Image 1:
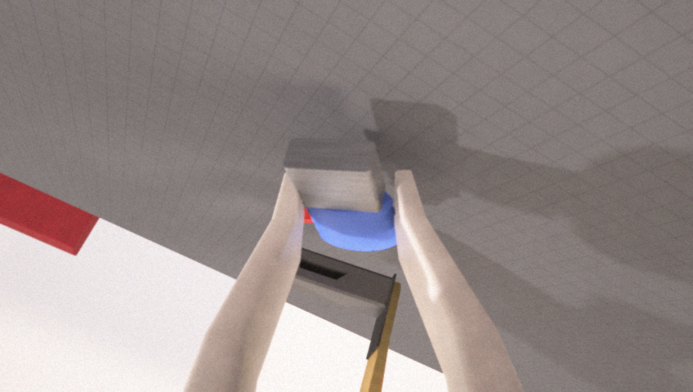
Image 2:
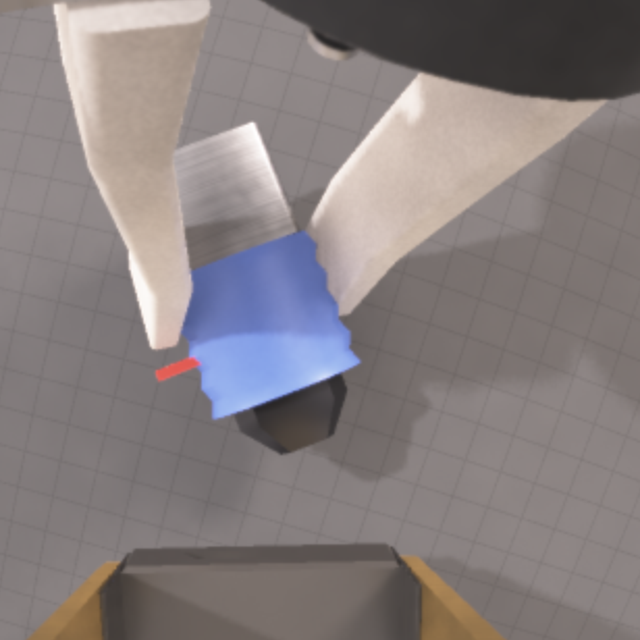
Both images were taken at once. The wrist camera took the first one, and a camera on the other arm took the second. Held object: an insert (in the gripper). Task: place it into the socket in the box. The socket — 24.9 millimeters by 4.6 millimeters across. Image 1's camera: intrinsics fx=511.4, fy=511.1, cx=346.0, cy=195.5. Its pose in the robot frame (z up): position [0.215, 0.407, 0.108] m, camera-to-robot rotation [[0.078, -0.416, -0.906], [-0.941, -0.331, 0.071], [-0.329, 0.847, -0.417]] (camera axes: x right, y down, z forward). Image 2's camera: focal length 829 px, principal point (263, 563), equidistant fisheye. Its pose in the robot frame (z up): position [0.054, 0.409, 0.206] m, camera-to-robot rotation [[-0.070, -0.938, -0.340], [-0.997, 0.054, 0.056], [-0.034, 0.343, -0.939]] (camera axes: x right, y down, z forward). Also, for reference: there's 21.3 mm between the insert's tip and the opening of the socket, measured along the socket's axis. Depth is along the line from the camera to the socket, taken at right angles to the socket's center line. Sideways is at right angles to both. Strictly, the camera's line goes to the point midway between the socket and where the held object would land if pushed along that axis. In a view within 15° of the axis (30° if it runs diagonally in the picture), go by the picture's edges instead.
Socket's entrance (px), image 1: (320, 269)
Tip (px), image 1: (364, 247)
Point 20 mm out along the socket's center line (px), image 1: (324, 254)
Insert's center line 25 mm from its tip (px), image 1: (353, 219)
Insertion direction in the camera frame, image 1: [-0.13, 0.42, 0.90]
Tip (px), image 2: (308, 445)
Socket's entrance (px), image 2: (239, 554)
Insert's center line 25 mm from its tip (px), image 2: (265, 333)
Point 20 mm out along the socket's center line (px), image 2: (236, 459)
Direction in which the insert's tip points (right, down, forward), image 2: [0.36, 0.89, 0.29]
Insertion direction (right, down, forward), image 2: [0.02, 0.95, 0.32]
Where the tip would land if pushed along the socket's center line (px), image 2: (309, 542)
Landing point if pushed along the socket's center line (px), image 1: (356, 263)
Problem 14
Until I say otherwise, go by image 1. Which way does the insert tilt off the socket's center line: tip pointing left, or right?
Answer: Right
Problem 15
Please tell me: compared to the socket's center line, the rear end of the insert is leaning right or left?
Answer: Left
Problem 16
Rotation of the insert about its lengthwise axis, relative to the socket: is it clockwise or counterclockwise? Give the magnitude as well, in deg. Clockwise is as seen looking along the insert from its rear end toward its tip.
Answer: 6° counterclockwise
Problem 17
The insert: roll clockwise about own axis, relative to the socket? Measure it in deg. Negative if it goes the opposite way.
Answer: -6
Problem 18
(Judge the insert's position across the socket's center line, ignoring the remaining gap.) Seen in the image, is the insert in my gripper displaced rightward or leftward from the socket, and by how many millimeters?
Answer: Rightward, 14 mm
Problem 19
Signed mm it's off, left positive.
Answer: -14 mm
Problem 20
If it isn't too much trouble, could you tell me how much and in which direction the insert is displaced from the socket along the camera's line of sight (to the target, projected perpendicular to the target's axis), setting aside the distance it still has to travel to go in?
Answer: 9 mm away from the camera
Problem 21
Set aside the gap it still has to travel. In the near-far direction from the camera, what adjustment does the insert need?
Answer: Move it nearer the camera.
